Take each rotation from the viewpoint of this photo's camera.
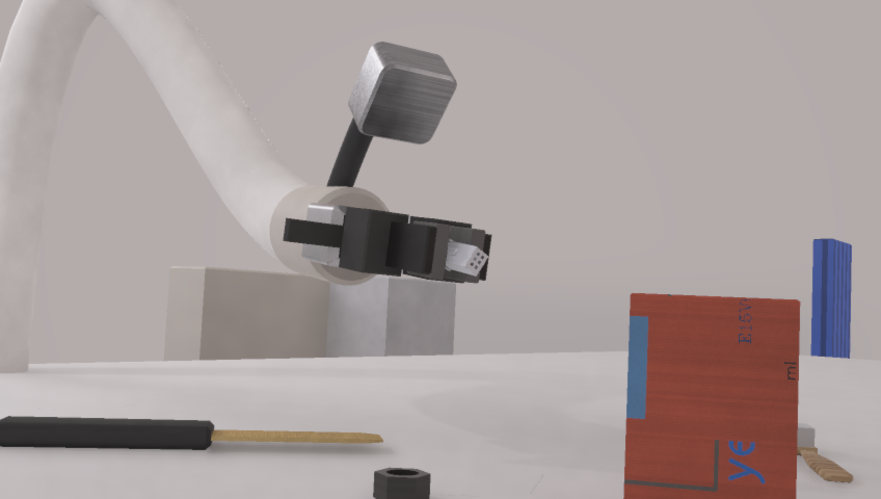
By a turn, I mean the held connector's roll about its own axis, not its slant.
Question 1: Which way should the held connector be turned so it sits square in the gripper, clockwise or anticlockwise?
Anticlockwise
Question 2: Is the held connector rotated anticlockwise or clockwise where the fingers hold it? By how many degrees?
Clockwise, 27 degrees
